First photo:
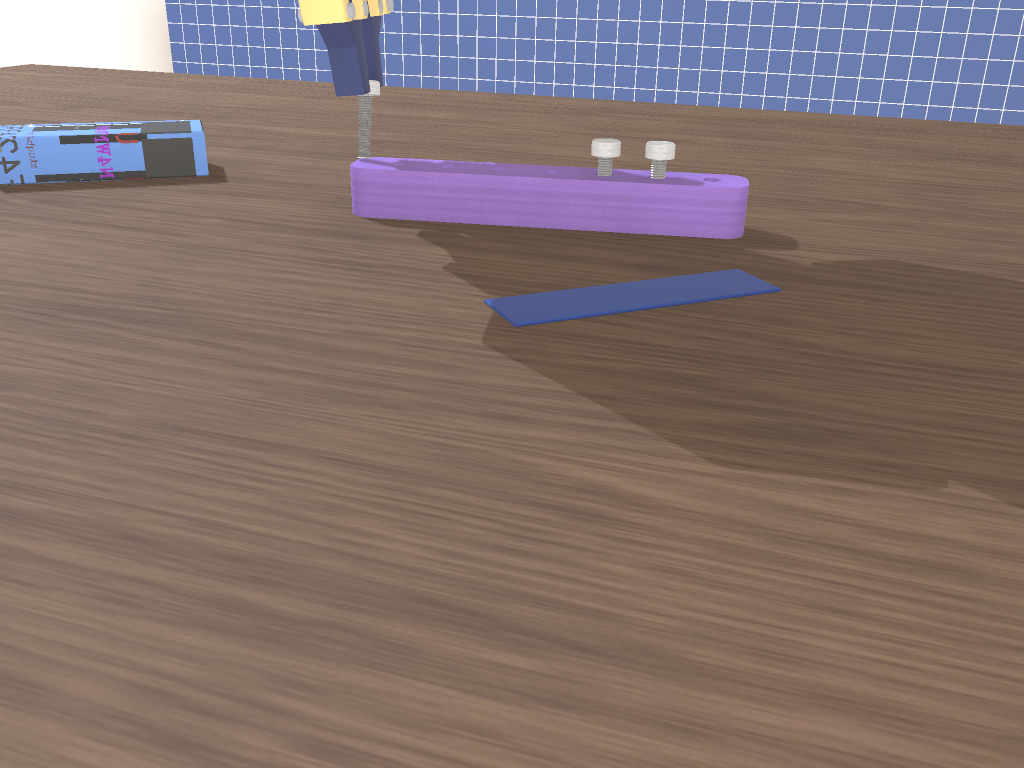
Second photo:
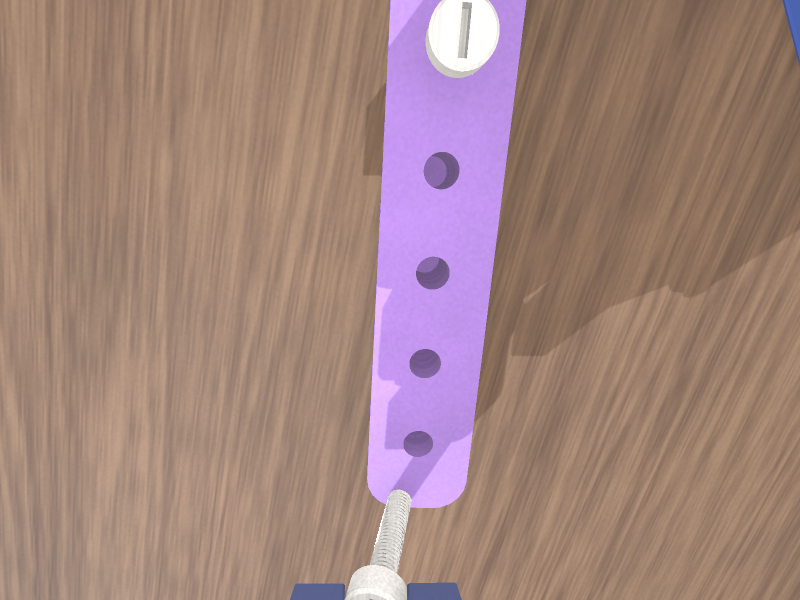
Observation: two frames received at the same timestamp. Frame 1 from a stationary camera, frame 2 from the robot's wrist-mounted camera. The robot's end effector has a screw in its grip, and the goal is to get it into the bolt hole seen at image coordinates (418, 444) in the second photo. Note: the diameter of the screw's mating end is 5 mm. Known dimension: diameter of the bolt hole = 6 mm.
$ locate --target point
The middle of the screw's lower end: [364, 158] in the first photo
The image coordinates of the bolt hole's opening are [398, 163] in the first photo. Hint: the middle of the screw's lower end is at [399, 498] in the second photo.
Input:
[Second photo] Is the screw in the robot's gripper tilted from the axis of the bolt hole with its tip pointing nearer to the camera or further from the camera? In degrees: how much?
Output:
Further, 2°

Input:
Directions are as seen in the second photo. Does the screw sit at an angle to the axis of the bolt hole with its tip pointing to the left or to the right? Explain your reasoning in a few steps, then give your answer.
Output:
Tip at [399, 498]
20 mm back along its center line: [380, 582]
If it were straight, that would be at [405, 585]
The difference has a component of 24.6 px to the left
At about 6.1 px/mm, that's 24.6 / 6.1 = 4.0 mm
Its rear end leans asin(4.0 / 20) = 12° that way, so its tip points to the right
Answer: Right

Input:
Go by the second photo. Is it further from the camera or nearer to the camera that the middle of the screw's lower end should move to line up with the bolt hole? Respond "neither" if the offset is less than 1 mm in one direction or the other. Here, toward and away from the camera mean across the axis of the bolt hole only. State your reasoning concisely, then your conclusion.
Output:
The second photo: tip at [399, 498], bolt hole at [418, 444]
The first photo: tip at [364, 158], bolt hole at [398, 163]
Let g be the gap along the axis, d the offset away from the second photo's camera, and s the offset to the right in the second photo
s ≈ -4.8 mm
In the second photo it looks 10.3 mm out along the axis: 0.57 g + 0.82 d + 0.04 s = 10.3
In the first photo it looks 1.8 mm out along the axis: 0.98 g + 0.02 d - 0.19 s = 1.8
Solving: g = 0.7 mm, d = 12.3 mm
Answer: Nearer

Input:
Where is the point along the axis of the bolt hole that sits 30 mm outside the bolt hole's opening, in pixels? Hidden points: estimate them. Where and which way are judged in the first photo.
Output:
[395, 71]

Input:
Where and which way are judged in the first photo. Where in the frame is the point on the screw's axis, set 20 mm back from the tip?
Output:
[365, 98]

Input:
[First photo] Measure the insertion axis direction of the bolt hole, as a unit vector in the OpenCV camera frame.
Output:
[-0.02, 0.91, 0.40]

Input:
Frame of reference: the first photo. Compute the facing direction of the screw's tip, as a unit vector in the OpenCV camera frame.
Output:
[-0.05, 0.98, 0.21]

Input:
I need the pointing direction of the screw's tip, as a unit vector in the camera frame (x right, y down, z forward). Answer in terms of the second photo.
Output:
[0.18, -0.26, 0.95]

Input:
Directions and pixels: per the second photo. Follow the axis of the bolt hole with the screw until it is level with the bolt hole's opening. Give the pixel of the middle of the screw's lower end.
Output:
[399, 496]

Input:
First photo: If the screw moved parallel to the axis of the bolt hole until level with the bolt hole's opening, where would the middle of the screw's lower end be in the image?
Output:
[364, 160]

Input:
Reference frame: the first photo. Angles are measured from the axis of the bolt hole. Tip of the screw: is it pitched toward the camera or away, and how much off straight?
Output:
Toward, 11°

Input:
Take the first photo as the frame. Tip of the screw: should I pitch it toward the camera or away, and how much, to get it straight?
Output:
Away, 11°
